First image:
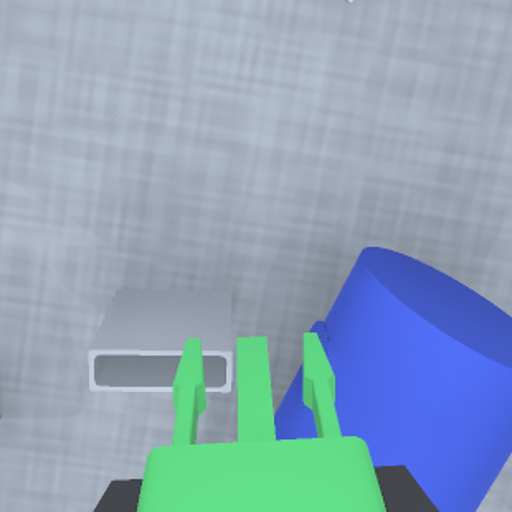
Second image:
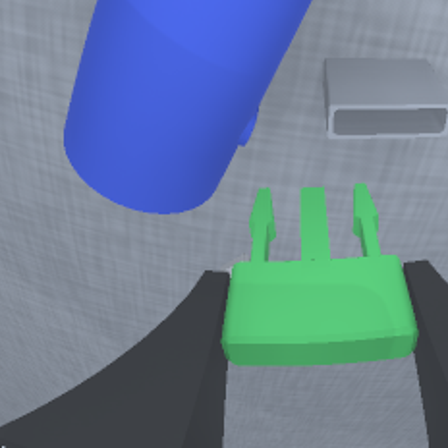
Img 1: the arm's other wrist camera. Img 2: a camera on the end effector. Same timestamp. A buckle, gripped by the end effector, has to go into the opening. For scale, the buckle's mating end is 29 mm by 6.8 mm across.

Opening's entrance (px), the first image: [160, 371]
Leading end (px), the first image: [252, 350]
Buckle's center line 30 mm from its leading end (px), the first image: [259, 487]
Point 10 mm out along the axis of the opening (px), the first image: [154, 401]
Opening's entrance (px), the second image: [391, 121]
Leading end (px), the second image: [312, 196]
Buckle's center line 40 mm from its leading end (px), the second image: [319, 327]
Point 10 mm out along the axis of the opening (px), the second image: [398, 144]
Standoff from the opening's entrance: 13.1 mm
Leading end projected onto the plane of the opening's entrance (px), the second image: [311, 164]
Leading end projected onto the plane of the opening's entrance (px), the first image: [250, 315]

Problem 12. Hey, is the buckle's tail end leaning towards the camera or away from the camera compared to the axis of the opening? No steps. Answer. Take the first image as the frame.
Away

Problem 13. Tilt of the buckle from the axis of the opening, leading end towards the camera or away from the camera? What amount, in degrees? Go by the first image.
Towards, 4°

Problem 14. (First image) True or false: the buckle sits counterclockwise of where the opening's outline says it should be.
True.

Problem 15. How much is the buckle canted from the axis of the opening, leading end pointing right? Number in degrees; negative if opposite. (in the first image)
0

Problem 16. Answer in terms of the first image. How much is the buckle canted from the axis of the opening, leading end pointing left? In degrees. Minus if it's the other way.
0

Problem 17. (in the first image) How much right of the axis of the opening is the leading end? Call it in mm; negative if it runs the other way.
19.1

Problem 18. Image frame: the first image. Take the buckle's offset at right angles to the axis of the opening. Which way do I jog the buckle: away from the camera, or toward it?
away

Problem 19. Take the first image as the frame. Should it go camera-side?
No.

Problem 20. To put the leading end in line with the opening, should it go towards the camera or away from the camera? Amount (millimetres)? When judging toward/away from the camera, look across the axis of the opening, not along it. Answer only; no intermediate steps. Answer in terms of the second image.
Towards, 9.6 mm

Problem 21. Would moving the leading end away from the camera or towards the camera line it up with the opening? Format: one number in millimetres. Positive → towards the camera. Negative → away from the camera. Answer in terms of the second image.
9.6

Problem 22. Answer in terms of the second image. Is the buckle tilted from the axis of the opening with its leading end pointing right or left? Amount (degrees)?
Left, 1°
